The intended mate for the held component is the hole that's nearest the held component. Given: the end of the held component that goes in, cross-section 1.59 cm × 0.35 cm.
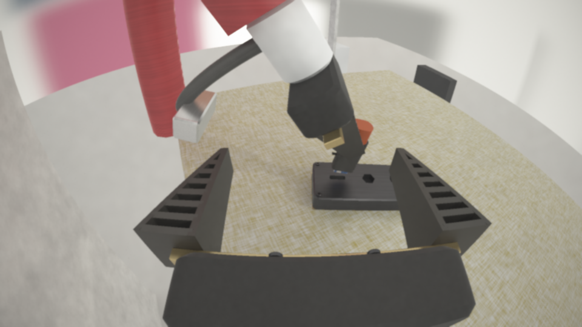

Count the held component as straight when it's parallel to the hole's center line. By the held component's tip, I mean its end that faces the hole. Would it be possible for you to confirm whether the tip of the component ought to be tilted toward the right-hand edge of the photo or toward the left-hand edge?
It ought to be tilted toward the right-hand edge.
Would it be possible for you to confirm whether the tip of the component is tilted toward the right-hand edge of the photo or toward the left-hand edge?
It is tilted toward the left-hand edge.
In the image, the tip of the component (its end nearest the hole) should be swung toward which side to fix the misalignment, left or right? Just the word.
right
